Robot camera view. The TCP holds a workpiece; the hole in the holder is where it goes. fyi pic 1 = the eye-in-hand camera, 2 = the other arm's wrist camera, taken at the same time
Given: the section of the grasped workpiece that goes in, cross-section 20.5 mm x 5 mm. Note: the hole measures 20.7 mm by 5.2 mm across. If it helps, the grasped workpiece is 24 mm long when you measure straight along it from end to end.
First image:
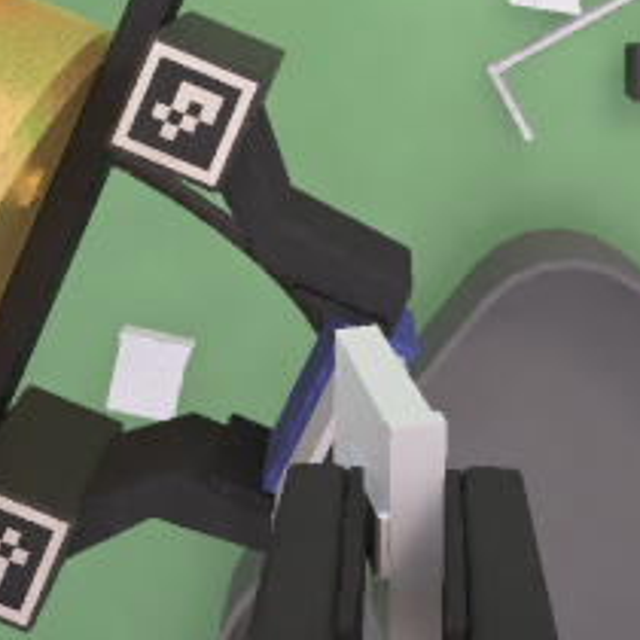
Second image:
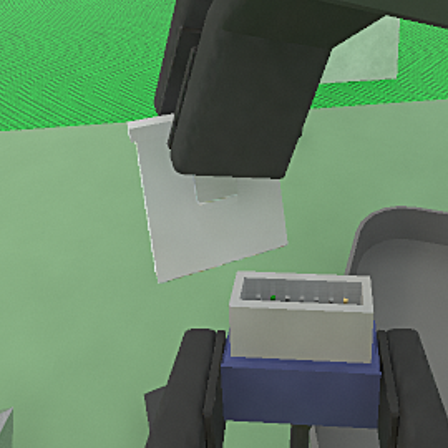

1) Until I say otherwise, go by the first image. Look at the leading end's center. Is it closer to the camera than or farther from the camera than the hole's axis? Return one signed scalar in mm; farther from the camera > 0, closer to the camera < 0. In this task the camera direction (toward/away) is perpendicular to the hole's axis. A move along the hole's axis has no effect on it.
-13
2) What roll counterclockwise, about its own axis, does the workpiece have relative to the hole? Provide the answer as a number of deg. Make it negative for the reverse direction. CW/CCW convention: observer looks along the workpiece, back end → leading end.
25
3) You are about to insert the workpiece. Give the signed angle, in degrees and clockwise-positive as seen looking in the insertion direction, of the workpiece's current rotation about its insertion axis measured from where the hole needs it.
-25°
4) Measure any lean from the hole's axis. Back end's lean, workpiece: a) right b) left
a
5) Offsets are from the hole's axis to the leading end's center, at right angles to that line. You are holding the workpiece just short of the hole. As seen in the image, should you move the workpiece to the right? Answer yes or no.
No
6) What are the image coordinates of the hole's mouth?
(340,469)
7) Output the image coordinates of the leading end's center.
(354,412)
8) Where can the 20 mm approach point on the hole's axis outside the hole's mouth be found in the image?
(340,586)
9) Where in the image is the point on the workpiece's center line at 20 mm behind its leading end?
(404,516)
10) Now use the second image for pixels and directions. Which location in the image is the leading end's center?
(222,258)
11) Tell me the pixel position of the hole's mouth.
(301,290)
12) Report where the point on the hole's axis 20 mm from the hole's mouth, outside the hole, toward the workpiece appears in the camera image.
(302,188)
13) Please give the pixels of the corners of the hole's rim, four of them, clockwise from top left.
(244,277), (361,282), (363,305), (239,299)
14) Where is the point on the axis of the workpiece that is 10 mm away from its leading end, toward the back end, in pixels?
(214,197)
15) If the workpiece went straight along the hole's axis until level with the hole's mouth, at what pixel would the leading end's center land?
(225,307)
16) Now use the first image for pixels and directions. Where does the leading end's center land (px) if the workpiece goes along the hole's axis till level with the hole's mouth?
(353,370)
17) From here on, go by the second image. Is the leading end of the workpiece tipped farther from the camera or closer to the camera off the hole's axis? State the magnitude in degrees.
Closer, 12 deg
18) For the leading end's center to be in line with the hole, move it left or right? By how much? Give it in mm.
Right, 13 mm
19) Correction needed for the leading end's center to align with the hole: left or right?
Right
